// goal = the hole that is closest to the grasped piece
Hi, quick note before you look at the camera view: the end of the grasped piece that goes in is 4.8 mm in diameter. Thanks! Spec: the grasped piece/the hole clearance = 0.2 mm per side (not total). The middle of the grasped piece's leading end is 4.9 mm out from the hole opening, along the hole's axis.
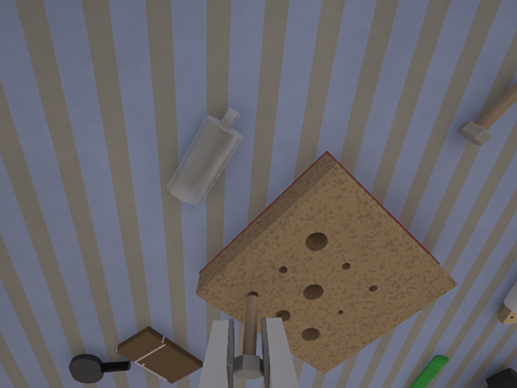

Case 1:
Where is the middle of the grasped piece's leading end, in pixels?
(252, 297)
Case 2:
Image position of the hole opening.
(252, 295)
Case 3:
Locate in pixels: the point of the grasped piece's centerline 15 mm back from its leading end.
(250, 335)
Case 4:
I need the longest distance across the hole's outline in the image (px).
12 px
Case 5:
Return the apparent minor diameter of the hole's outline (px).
9 px
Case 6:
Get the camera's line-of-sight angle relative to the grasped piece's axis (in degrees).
61°
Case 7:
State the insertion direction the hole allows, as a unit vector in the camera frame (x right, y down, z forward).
[-0.05, -0.42, 0.90]
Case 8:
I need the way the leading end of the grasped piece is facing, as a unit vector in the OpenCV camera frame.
[0.04, -0.65, 0.76]
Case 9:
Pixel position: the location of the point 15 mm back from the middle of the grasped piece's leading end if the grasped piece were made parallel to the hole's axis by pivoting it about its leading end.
(253, 328)
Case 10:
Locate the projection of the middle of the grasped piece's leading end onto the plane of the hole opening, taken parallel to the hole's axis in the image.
(252, 288)
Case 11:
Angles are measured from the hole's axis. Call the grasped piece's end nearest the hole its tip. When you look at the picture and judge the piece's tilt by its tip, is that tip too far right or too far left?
The tip is too far right.
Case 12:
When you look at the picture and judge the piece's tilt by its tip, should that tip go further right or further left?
The tip should go further left.
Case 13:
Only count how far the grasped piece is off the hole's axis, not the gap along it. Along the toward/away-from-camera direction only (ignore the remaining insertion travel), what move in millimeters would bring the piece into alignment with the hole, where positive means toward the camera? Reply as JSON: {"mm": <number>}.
{"mm": -4.1}
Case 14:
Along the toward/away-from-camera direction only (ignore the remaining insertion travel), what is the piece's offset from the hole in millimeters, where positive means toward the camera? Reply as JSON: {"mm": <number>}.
{"mm": 4.1}
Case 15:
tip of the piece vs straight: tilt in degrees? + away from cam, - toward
-16°
